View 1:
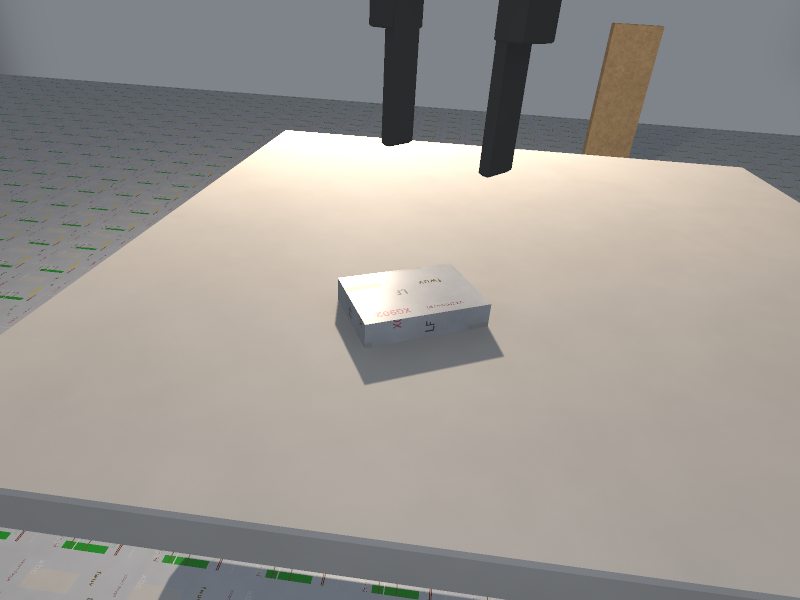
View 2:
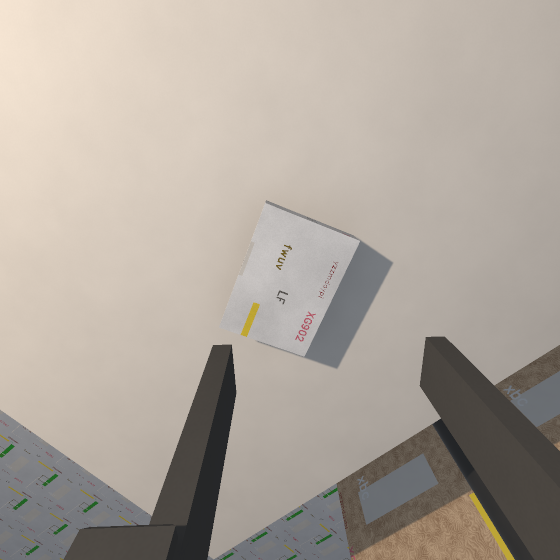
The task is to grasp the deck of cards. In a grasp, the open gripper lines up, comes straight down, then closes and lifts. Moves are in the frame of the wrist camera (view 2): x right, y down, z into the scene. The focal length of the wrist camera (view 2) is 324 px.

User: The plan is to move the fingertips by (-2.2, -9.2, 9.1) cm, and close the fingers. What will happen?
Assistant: It slips out as the fingers close.

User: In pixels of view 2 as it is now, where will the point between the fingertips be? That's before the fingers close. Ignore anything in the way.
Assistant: (275, 194)

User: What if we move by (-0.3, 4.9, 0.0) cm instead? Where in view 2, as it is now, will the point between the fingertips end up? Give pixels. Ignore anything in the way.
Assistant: (319, 484)

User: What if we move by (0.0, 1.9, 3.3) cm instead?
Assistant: (318, 384)
